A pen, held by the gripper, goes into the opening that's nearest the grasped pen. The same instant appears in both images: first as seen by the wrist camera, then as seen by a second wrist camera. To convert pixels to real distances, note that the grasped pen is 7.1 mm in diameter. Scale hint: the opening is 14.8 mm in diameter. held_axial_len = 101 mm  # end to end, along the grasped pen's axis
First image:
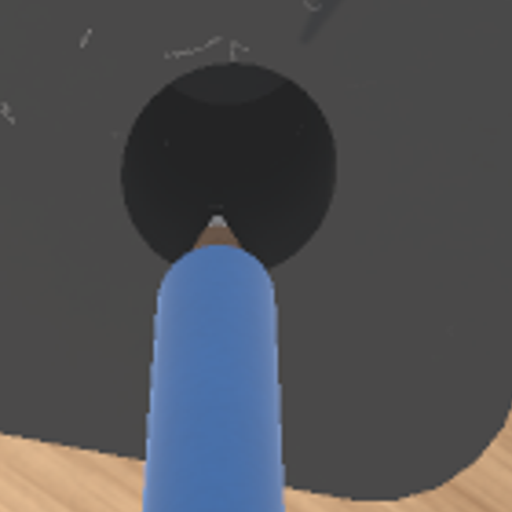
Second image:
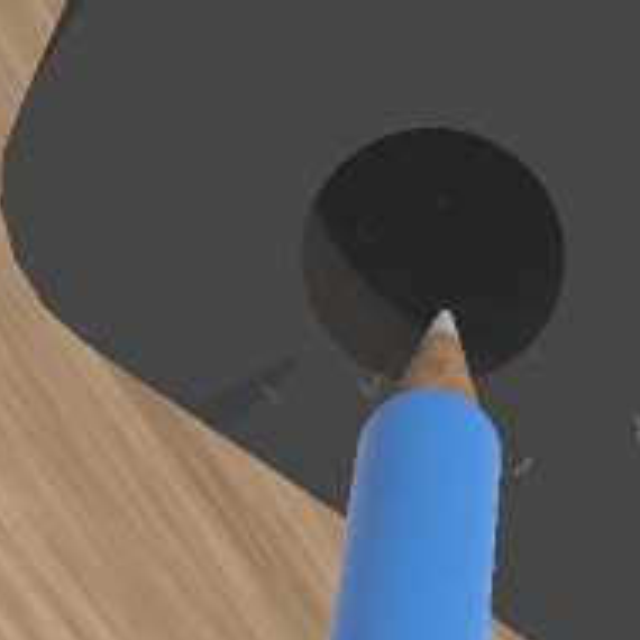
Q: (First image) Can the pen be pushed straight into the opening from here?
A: Yes. It's lined up and straight, so push it straight in.
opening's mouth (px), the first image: [229, 170]
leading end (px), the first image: [217, 221]
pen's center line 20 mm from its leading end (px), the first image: [215, 331]
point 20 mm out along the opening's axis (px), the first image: [230, 269]
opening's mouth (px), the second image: [432, 261]
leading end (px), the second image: [444, 316]
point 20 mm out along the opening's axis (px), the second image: [410, 433]
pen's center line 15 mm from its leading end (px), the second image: [429, 452]
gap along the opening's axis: 8 mm
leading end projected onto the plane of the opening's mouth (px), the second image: [452, 252]
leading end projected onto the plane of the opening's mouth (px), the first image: [217, 184]
